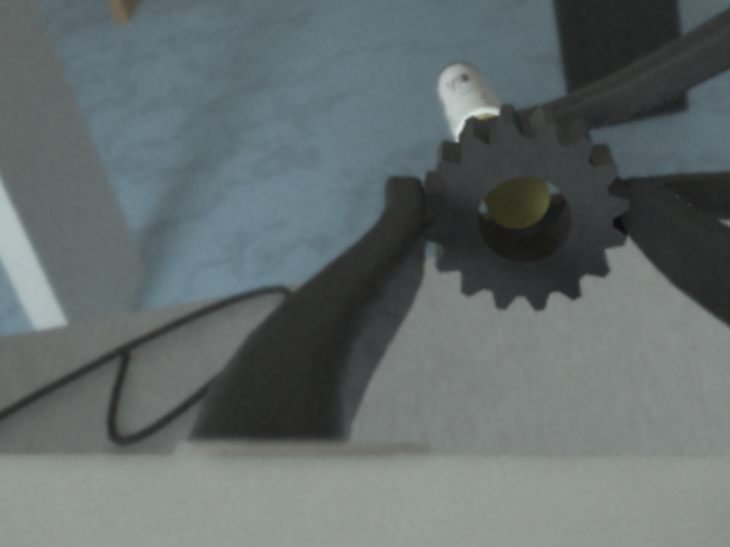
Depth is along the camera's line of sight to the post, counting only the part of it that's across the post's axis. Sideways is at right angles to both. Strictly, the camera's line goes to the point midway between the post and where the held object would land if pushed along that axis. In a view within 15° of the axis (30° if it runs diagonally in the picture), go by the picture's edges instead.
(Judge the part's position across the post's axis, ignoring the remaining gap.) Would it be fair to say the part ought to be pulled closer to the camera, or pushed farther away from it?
pushed
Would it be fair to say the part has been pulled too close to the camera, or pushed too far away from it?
pulled
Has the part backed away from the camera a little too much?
No
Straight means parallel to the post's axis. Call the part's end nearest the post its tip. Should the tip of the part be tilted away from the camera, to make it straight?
Yes
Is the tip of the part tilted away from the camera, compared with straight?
No
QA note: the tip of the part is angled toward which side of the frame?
Right
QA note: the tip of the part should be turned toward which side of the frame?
Left
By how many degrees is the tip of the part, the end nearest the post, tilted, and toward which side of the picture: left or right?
8° to the right
